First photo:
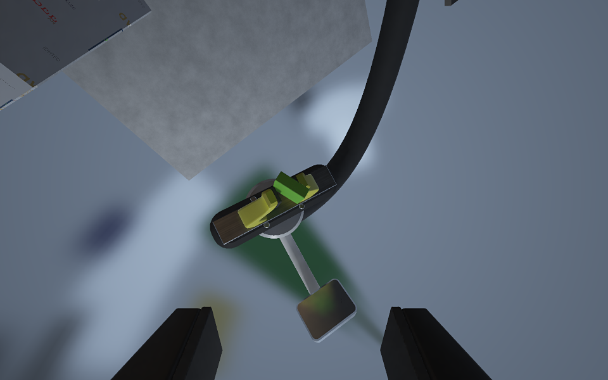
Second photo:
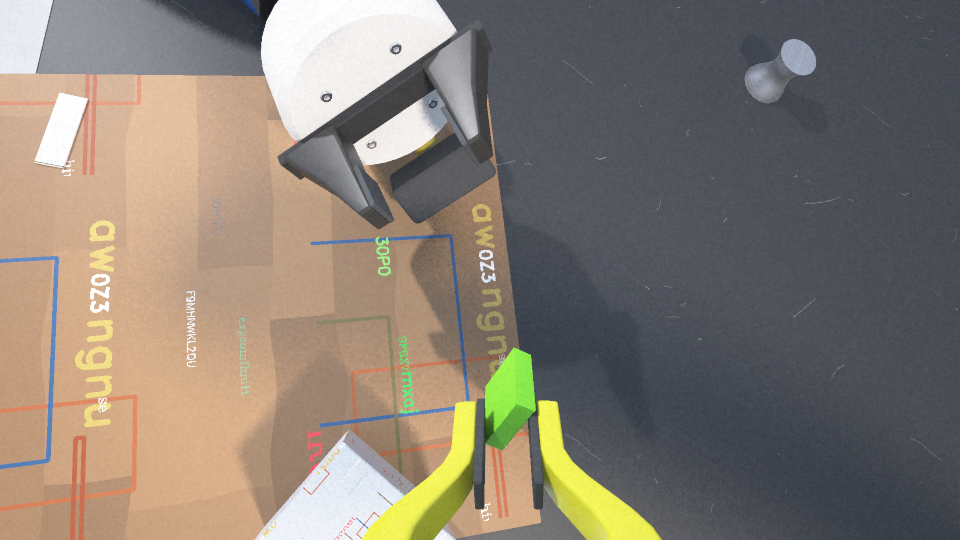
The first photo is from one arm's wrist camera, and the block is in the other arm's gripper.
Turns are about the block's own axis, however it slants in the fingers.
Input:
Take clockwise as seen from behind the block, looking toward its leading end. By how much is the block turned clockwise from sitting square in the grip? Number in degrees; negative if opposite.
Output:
30
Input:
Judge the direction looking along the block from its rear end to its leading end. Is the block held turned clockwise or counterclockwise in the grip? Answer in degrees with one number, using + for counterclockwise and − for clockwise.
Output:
-30
